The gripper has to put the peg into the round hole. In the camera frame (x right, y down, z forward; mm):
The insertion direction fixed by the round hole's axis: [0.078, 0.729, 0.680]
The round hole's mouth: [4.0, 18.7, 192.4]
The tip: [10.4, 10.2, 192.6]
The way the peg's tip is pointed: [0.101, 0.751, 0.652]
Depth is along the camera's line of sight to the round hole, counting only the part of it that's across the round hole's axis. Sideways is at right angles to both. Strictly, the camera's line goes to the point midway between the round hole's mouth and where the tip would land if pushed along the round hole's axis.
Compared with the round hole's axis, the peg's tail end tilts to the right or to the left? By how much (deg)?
1 degree left
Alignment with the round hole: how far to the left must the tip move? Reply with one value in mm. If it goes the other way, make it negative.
7
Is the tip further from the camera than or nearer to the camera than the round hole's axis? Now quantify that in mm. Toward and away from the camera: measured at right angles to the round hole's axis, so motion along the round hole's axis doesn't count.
6 mm further
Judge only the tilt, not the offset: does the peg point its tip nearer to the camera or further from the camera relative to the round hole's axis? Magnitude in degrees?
2 degrees nearer
